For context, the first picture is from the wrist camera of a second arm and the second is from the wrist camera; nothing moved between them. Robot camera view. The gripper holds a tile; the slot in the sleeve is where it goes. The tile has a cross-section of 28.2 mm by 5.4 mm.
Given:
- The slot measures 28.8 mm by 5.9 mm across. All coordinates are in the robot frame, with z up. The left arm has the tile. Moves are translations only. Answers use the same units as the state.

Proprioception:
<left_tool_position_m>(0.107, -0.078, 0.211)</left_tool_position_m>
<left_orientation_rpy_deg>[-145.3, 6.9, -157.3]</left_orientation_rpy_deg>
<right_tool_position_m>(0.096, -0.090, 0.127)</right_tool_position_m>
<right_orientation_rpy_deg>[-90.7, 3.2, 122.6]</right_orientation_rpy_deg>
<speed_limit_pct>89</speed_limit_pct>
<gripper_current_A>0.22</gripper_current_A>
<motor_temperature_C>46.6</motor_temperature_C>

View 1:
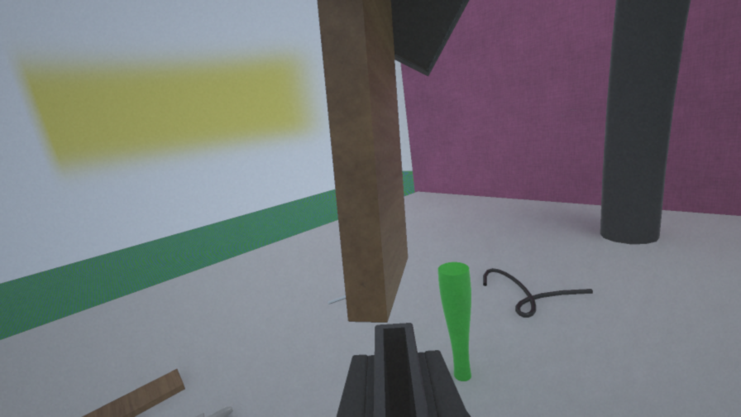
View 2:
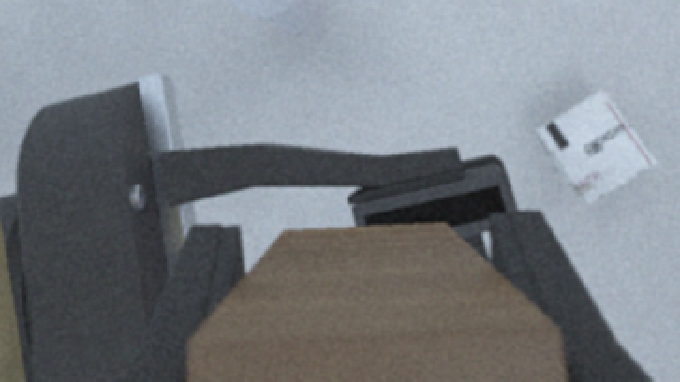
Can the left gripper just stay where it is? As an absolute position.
(0.107, -0.078, 0.211)
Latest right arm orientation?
[-90.7, 3.2, 122.6]
